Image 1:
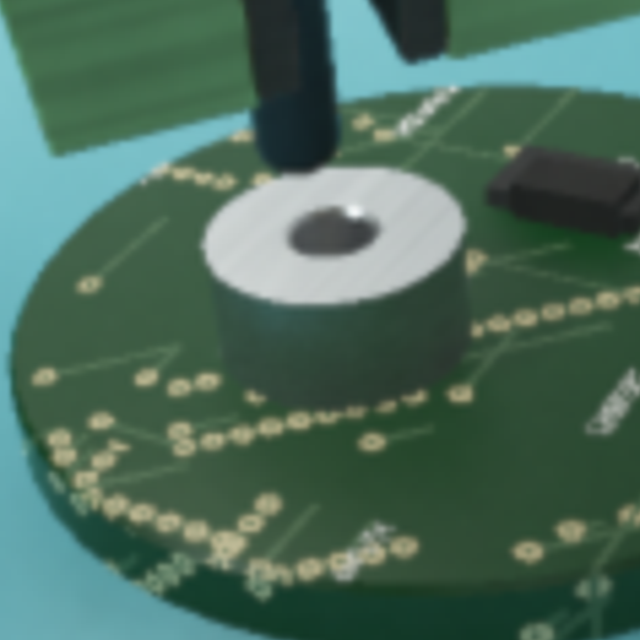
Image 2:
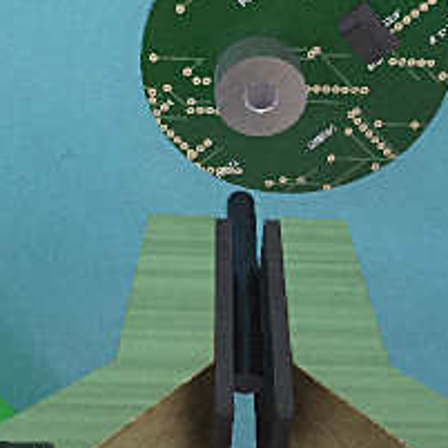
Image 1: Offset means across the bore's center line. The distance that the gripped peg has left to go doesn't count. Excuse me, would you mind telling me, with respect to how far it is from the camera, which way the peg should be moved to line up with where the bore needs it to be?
Farther from the camera

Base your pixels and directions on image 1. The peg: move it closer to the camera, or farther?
Farther

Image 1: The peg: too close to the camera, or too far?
Too close

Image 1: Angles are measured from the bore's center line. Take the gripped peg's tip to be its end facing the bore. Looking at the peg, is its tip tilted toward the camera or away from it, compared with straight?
away

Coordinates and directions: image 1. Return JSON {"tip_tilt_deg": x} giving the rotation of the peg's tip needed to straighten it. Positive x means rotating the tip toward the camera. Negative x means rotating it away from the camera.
{"tip_tilt_deg": 9}

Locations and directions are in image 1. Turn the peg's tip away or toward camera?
toward

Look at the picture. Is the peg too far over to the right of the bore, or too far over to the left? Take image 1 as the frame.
left
